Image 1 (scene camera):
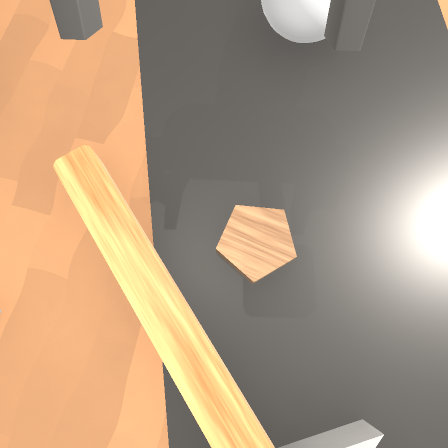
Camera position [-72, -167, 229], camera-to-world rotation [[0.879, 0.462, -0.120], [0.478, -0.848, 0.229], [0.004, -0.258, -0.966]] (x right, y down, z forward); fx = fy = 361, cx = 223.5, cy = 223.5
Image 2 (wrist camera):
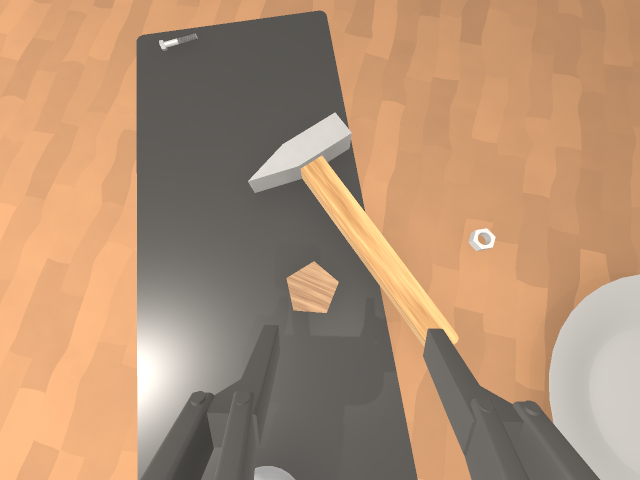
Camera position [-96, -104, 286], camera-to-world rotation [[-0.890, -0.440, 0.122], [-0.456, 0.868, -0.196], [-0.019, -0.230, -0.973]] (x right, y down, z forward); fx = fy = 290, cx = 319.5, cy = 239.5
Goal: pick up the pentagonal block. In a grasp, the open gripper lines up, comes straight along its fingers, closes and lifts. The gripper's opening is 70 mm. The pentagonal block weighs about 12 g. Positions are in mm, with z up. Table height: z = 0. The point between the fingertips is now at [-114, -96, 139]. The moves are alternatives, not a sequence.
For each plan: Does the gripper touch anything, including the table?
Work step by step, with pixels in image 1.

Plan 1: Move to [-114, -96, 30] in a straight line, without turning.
Path of the gripper's tip: [211, 37] to [216, 176]
Height above the table: 139 mm to 30 mm
Nothing is in the way.
Answer: No

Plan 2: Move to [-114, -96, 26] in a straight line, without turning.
Path of the gripper's tip: [211, 37] to [217, 179]
Height above the table: 139 mm to 26 mm
Nothing is in the way.
Answer: No
